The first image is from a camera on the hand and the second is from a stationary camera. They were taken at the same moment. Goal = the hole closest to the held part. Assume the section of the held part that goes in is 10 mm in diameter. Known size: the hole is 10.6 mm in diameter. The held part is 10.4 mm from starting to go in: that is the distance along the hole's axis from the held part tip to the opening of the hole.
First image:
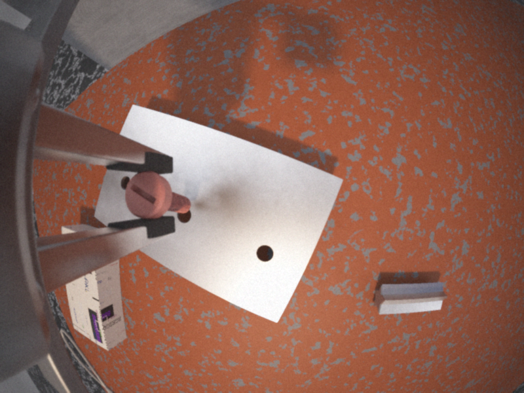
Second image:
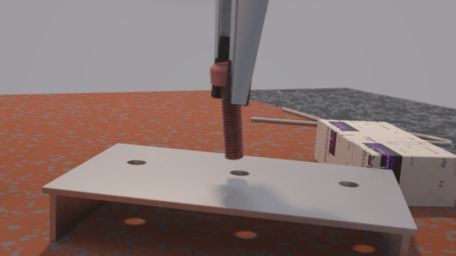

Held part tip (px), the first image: (183, 204)
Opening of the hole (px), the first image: (184, 214)
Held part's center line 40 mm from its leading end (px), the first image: (151, 196)
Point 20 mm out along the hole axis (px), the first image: (167, 216)
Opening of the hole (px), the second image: (239, 173)
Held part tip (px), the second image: (234, 157)
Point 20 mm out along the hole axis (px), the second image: (242, 135)
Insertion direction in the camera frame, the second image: [-0.06, 0.98, 0.19]
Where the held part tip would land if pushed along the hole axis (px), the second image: (233, 176)
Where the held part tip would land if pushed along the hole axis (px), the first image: (191, 204)
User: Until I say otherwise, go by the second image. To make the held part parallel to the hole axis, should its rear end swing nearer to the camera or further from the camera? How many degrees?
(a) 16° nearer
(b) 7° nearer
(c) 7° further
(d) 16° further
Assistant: c
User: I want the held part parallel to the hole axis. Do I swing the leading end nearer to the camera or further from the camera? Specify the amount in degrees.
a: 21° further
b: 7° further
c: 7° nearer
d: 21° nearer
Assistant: c
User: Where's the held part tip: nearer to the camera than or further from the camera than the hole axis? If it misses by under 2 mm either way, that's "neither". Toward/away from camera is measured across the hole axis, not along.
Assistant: Nearer
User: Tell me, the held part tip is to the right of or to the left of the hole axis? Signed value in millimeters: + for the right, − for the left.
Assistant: -3.3
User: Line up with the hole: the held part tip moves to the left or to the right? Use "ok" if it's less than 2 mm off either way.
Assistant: Right
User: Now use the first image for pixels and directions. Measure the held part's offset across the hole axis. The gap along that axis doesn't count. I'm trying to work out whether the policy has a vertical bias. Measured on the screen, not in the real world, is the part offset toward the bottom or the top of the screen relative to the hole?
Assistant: Top
